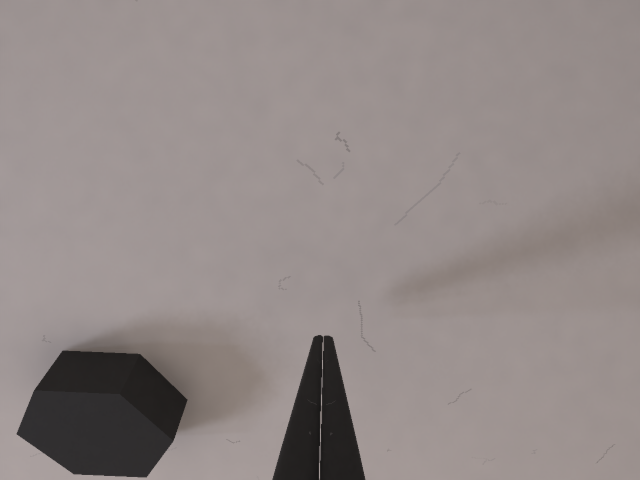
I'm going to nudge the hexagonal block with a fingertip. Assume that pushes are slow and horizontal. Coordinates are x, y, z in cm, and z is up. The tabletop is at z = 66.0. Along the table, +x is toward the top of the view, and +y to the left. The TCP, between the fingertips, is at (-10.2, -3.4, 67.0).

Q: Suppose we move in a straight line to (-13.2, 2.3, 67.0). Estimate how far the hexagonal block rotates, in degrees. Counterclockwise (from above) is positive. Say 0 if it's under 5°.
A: 0
